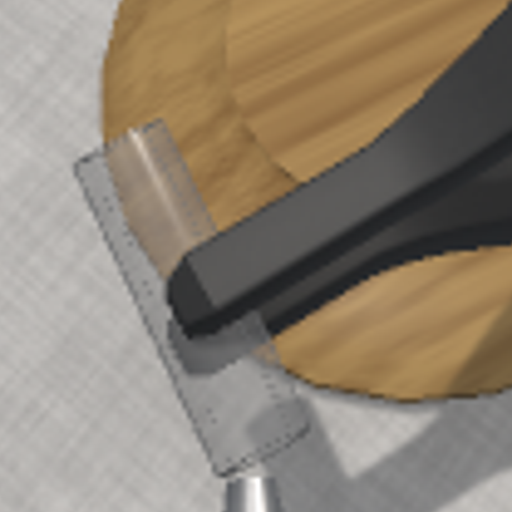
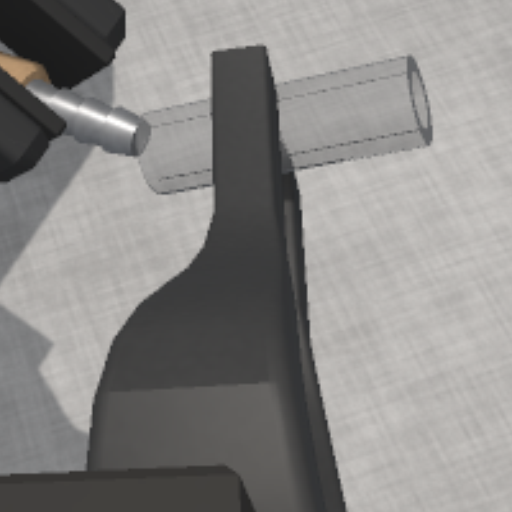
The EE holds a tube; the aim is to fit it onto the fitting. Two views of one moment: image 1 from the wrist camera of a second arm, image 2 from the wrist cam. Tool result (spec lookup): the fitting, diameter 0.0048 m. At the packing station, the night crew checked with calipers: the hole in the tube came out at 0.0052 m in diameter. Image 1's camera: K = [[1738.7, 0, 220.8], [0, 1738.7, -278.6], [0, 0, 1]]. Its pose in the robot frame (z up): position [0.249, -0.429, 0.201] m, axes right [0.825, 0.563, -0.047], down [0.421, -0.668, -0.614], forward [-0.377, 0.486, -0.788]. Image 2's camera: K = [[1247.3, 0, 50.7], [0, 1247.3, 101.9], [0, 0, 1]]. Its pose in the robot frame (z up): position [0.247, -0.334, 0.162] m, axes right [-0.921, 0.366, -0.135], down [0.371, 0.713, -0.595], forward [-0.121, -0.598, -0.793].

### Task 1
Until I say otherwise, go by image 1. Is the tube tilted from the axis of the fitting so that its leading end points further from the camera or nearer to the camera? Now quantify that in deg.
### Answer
Further, 15 degrees
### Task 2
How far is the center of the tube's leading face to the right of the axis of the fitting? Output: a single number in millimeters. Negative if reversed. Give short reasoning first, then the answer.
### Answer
Leading end at (265, 452), fitting at (251, 480)
Gap along the axis ≈ 1.9 mm
Pushed straight on, it lands at (266, 480)
Its miss has a component of 15.6 px to the right
Scale that way ≈ 13.18 px/mm
Offset = 15.6 / 13.18 = 1.2 mm
Final answer: 1.2
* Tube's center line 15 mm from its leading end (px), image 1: (177, 269)
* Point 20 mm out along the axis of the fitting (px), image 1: (239, 215)
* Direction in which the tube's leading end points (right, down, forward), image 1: [0.45, 0.86, -0.25]
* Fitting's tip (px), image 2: (140, 138)
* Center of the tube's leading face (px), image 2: (152, 154)
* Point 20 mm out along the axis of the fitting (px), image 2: (329, 204)
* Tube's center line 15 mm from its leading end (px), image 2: (300, 124)
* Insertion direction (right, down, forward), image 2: [-0.81, -0.28, 0.51]
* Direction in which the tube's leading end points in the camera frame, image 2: [-0.88, 0.20, 0.44]
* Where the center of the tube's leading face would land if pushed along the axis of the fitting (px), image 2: (135, 148)
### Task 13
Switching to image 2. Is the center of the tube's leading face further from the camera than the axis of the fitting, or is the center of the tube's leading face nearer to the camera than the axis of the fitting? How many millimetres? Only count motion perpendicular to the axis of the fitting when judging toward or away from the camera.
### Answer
Nearer, 0.5 mm
